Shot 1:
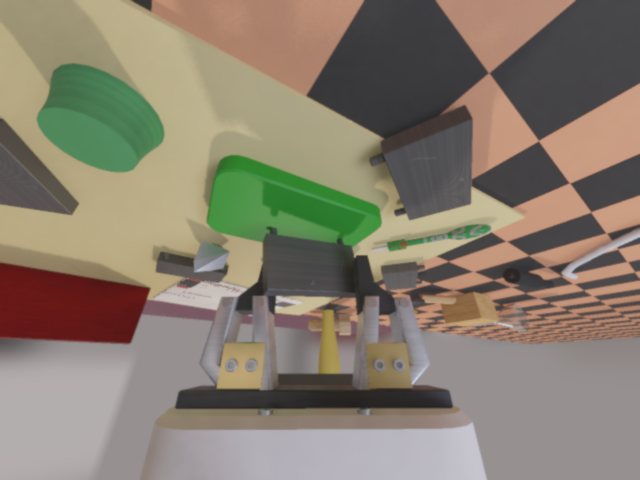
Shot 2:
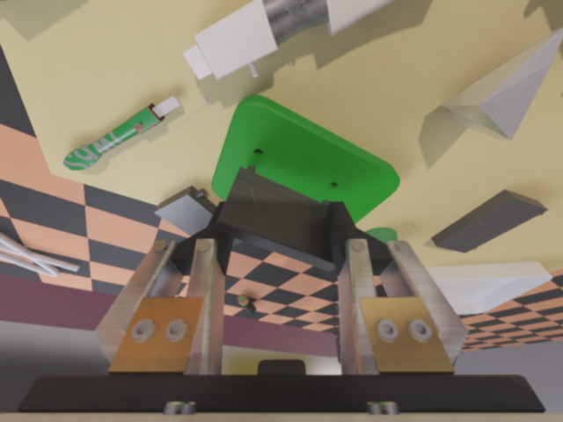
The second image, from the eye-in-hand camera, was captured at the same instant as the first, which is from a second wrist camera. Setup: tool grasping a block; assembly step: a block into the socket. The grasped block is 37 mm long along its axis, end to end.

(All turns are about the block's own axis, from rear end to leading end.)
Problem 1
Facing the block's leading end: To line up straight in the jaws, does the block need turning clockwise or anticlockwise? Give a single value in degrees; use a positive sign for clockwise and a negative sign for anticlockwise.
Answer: 25
